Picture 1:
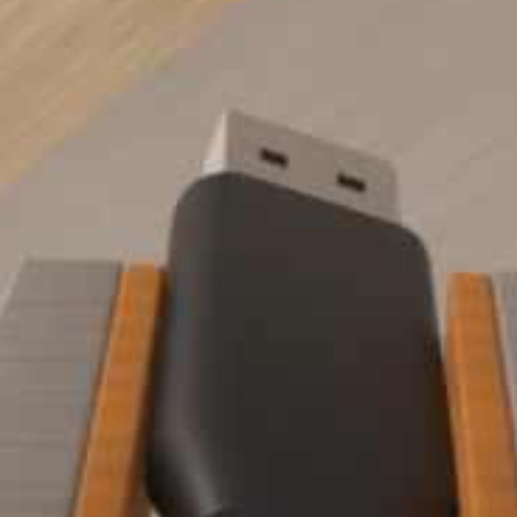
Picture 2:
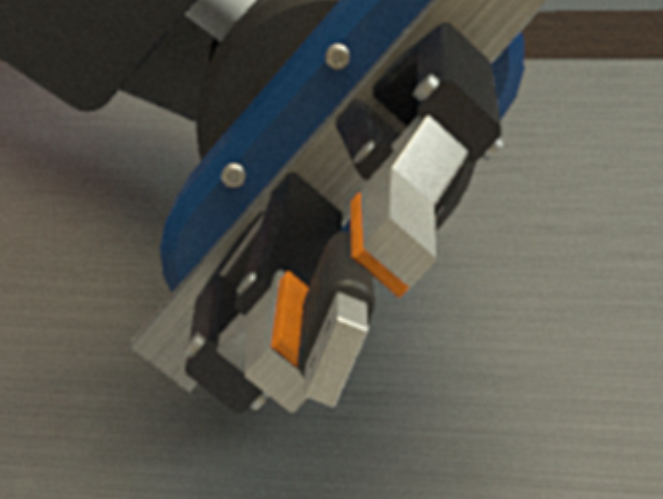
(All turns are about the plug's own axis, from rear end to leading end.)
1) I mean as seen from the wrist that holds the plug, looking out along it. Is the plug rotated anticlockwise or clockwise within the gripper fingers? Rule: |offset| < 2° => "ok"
Clockwise

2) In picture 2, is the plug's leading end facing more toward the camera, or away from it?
Toward
